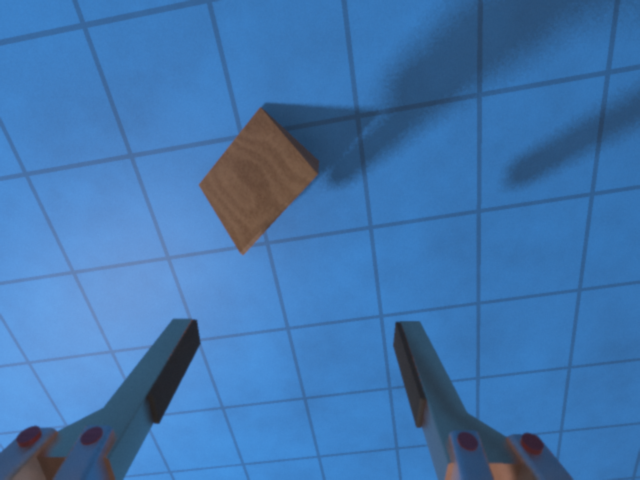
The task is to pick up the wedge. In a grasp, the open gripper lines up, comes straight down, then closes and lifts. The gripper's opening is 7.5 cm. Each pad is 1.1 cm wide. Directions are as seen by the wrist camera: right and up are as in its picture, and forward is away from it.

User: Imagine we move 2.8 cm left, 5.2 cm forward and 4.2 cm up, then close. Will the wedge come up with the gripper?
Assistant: No

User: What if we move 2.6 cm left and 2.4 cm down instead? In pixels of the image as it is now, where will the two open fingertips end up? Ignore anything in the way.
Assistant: [131, 394] and [325, 396]

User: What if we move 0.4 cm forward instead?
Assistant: [202, 328] and [391, 330]

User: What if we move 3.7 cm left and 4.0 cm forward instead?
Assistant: [153, 309] and [302, 311]

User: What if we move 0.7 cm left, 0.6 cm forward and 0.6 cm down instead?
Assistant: [188, 343] and [374, 345]

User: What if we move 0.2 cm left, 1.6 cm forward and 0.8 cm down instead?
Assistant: [207, 339] and [381, 341]

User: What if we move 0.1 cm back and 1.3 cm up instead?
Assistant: [198, 297] and [394, 299]

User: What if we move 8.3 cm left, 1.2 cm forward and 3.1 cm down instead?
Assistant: [13, 397] and [190, 399]
